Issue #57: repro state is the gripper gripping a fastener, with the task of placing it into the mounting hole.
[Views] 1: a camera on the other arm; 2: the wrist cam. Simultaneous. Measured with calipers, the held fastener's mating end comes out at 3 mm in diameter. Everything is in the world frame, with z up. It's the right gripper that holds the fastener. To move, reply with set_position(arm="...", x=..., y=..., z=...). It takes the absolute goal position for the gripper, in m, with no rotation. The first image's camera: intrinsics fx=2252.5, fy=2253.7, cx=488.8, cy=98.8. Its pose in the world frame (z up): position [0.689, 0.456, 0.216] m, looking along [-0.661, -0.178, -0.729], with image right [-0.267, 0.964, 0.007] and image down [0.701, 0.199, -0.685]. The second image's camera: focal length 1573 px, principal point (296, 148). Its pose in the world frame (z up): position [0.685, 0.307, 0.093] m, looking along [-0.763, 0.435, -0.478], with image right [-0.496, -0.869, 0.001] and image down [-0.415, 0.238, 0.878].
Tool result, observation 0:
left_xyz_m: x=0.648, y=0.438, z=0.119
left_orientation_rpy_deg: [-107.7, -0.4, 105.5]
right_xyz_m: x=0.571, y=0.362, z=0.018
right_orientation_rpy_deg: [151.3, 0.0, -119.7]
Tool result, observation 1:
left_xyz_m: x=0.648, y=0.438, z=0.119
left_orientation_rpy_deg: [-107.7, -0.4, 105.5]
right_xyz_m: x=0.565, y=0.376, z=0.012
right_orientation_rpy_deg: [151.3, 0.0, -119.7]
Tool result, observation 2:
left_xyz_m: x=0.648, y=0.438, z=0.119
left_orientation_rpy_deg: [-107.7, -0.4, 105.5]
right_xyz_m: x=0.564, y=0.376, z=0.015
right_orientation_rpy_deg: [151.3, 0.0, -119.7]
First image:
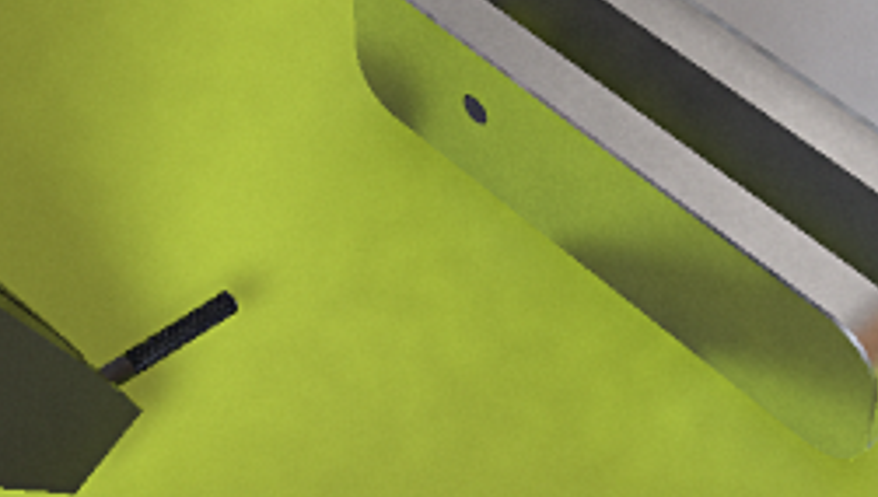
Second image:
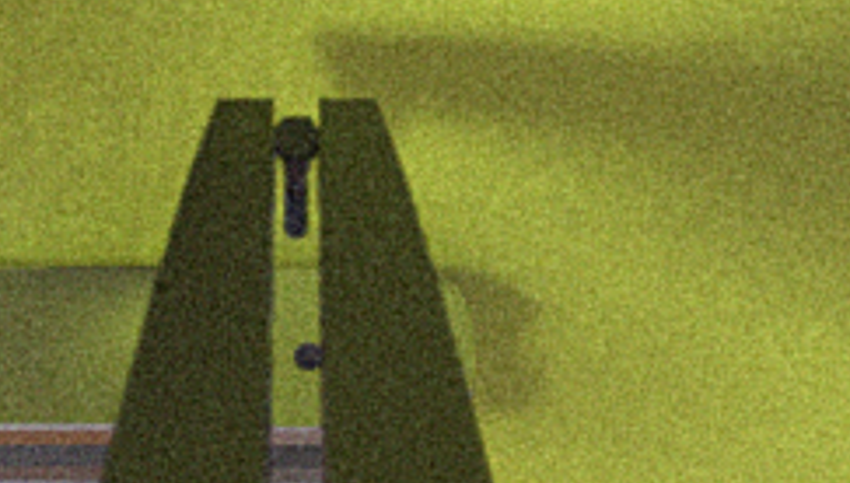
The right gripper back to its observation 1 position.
set_position(arm="right", x=0.565, y=0.376, z=0.012)

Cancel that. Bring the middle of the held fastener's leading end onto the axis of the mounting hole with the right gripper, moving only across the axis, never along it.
set_position(arm="right", x=0.563, y=0.374, z=0.015)
